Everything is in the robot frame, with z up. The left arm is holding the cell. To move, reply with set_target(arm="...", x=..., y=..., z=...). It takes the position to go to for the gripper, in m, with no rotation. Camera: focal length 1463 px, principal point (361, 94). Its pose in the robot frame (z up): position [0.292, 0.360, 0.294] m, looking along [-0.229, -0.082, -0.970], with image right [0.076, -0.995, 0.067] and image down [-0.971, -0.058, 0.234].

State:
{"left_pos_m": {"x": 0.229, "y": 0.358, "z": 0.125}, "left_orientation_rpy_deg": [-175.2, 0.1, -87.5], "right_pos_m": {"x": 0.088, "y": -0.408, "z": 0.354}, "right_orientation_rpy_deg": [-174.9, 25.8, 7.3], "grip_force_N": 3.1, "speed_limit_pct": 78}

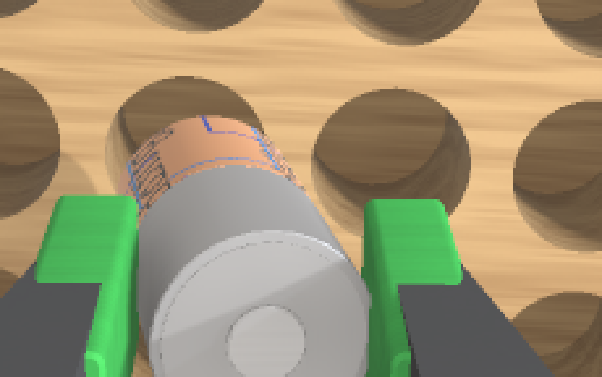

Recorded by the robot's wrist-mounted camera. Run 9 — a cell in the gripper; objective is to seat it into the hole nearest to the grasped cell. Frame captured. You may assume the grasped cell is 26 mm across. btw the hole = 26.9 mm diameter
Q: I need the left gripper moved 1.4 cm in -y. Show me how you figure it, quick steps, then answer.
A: Now at {"x": 0.229, "y": 0.358, "z": 0.125}
Move by {"x": 0.000, "y": -0.014, "z": 0.000}
x: 0.229 + 0.000 = 0.229
y: 0.358 - 0.014 = 0.344
z: 0.125 + 0.000 = 0.125
Final answer: set_target(arm="left", x=0.229, y=0.344, z=0.125)
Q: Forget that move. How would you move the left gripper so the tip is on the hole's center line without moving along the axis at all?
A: set_target(arm="left", x=0.227, y=0.362, z=0.125)
